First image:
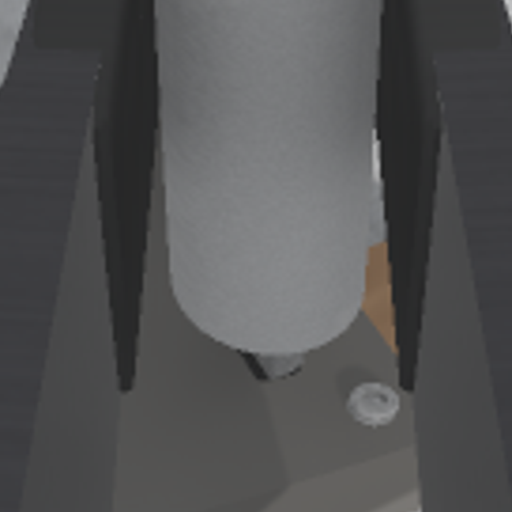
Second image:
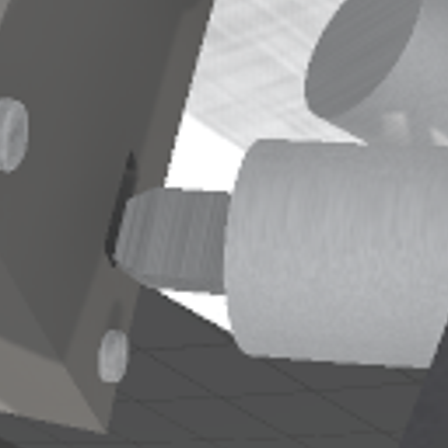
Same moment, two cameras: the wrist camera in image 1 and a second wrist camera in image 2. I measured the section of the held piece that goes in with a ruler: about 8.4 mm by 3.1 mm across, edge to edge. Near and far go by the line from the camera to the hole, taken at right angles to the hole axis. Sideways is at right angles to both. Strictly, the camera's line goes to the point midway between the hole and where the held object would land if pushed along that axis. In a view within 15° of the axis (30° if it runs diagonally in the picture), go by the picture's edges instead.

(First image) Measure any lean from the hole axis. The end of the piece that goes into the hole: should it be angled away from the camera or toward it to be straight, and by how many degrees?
Toward the camera, 5°

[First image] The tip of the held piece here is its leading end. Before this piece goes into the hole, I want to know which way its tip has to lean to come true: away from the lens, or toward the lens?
Toward the lens

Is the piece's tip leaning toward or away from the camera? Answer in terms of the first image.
It's leaning away from the camera.

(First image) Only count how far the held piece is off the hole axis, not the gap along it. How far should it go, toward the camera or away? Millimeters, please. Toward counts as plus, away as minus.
-2 mm

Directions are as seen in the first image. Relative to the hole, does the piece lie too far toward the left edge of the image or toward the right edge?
It lies too far toward the right edge.

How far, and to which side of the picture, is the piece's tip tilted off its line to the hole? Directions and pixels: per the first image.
8° to the right

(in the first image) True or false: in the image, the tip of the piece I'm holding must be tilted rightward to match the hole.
False

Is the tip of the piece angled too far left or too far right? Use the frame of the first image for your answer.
Too far right
